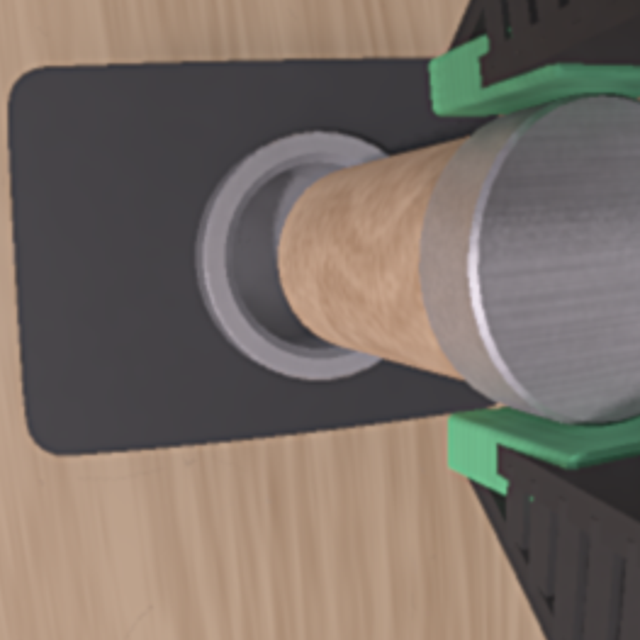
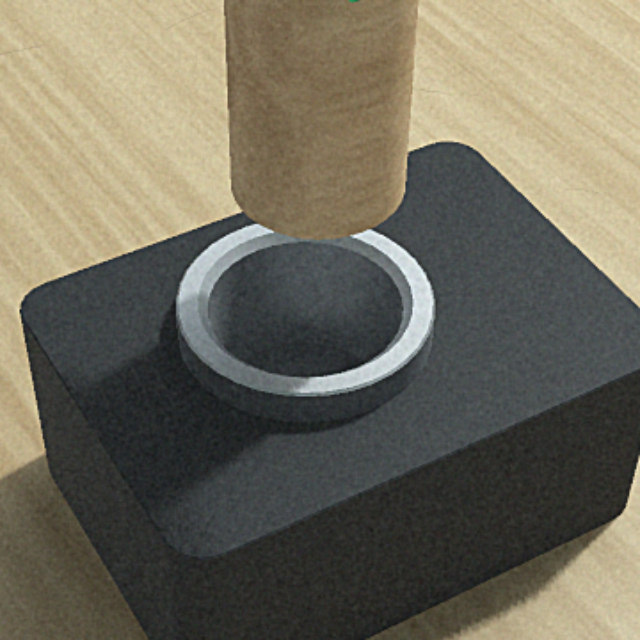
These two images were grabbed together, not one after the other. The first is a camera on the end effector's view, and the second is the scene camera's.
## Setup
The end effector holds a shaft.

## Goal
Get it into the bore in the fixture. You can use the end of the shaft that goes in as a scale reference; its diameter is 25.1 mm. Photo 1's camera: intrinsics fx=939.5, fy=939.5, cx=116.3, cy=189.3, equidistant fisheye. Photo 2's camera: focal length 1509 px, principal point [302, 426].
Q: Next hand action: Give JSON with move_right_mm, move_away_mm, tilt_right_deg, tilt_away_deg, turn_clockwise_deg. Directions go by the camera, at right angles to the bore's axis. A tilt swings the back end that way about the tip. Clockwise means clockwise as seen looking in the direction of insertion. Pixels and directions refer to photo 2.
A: {"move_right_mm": -1.7, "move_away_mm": -1.0, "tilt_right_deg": 0, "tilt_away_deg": 0, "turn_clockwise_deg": 0}
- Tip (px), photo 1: [365, 257]
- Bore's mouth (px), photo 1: [325, 255]
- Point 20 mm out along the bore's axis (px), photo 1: [372, 256]
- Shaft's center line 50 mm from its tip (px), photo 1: [571, 259]
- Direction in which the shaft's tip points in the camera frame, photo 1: [-0.12, 0.06, 0.99]
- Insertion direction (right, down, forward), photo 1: [-0.12, 0.06, 0.99]
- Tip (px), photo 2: [318, 181]
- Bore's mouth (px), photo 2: [305, 299]
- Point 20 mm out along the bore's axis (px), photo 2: [306, 198]
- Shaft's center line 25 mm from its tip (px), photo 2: [320, 31]
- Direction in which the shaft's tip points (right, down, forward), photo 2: [-0.01, 0.67, 0.74]
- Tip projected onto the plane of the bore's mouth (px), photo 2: [316, 295]
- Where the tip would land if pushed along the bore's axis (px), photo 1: [313, 256]
